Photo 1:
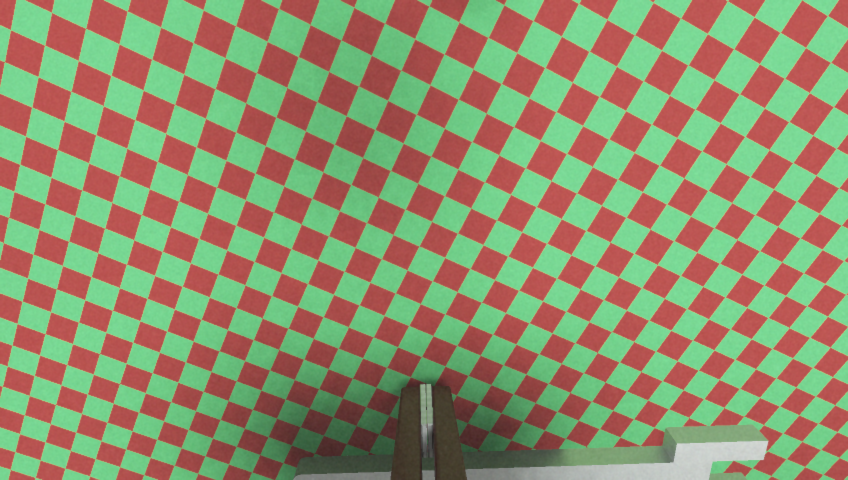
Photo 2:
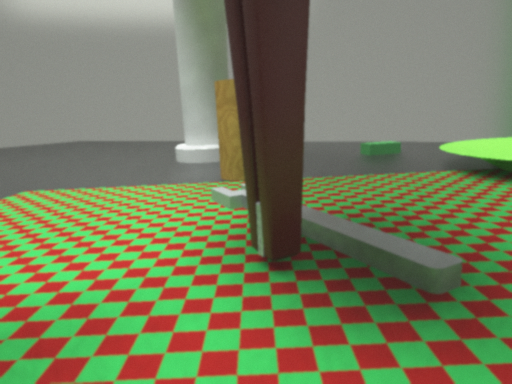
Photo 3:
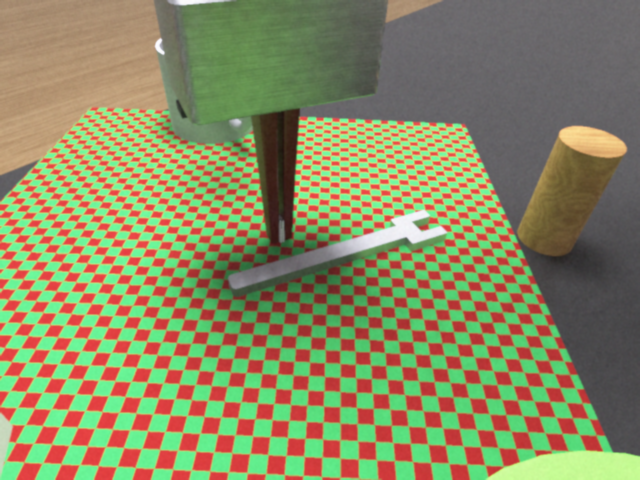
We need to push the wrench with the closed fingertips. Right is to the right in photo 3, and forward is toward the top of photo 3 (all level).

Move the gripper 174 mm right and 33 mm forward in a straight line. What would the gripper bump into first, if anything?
The wrench
